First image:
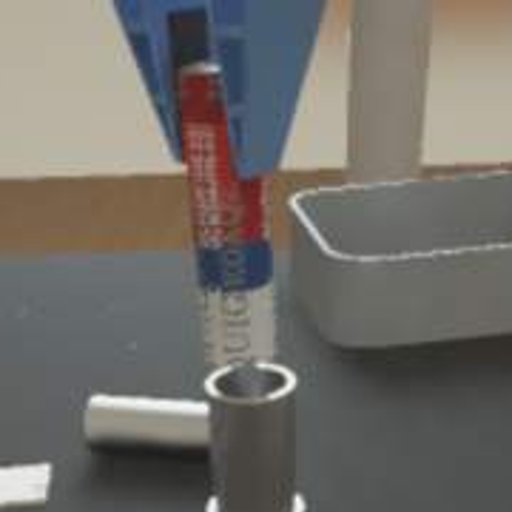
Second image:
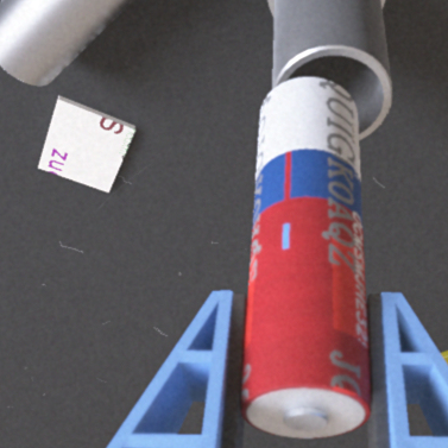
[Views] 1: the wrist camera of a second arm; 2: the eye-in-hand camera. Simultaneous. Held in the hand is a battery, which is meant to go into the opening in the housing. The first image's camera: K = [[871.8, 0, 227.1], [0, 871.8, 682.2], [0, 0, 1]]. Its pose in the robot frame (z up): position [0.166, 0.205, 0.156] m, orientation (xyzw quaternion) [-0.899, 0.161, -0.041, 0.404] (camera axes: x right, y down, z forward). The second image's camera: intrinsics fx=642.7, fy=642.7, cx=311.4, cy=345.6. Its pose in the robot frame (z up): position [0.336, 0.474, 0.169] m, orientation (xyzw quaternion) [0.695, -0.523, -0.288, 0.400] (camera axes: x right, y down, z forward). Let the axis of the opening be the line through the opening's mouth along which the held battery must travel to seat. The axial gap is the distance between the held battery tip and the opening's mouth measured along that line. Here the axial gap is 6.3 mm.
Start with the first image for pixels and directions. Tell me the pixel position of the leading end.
(240, 354)
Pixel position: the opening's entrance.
(250, 381)
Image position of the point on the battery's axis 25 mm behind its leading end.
(234, 264)
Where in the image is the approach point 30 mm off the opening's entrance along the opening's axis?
(246, 274)
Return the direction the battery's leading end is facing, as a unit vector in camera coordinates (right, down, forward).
[0.08, 0.75, 0.66]
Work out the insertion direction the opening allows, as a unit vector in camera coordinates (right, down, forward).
[0.06, 0.74, 0.67]
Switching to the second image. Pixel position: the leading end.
(309, 117)
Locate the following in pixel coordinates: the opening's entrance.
(332, 101)
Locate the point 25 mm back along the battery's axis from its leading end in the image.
(308, 205)
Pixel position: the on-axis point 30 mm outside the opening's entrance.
(337, 201)
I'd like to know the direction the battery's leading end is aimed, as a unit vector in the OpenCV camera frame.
[0.00, -0.86, 0.50]
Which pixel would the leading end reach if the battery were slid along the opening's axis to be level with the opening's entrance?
(308, 98)
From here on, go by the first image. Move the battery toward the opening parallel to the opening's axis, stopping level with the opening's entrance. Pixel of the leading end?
(241, 375)
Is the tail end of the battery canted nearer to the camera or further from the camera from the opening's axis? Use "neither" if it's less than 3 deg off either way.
neither
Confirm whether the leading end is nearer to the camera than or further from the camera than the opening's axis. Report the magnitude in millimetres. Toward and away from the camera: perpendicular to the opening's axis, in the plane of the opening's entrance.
4.8 mm further
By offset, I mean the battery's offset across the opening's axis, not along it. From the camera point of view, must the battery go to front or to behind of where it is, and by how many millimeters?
To front, 4.8 mm
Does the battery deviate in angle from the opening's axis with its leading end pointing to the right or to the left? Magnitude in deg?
1 deg right
